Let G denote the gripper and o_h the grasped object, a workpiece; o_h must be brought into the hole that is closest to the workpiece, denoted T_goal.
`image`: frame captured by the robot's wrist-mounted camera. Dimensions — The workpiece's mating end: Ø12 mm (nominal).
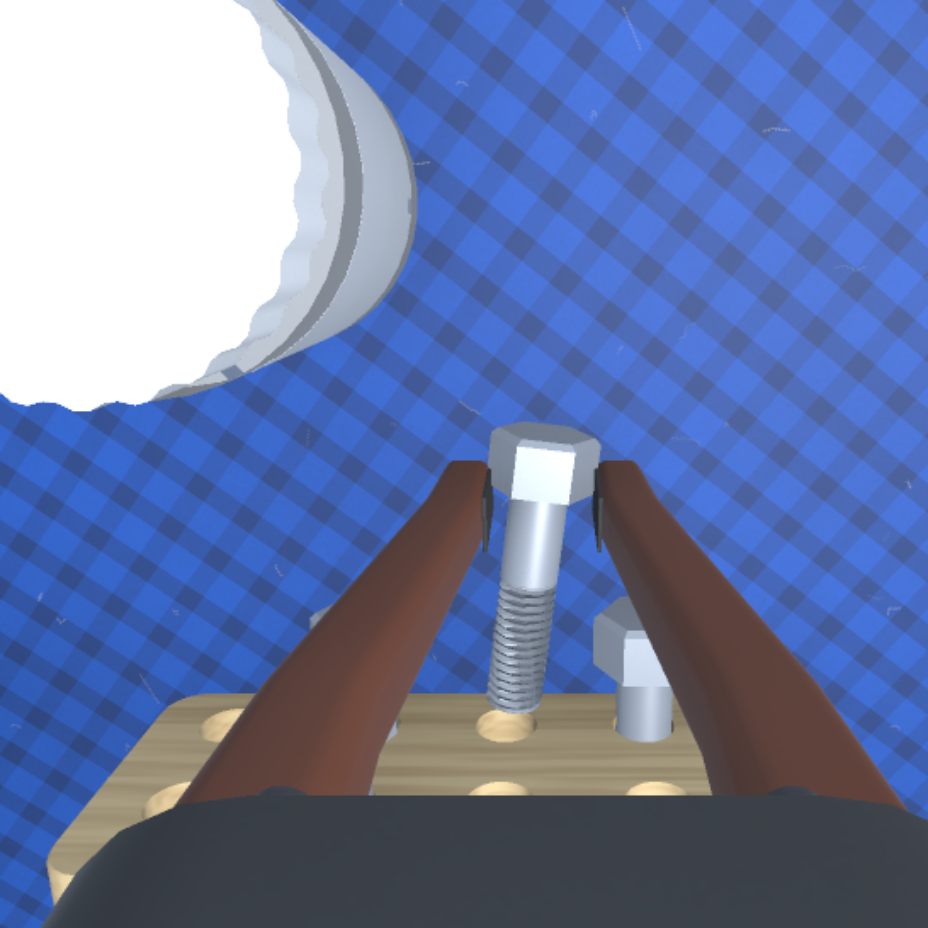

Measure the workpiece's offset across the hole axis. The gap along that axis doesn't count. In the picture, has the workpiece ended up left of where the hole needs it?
No
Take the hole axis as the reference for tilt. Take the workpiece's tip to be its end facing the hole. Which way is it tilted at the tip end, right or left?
left
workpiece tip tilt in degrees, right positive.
-7
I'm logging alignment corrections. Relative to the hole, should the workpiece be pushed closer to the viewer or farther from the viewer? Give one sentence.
It should be pushed closer to the viewer.
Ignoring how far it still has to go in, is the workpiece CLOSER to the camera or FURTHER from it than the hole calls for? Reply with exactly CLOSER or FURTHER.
FURTHER
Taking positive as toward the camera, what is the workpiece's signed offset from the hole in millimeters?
-3 mm
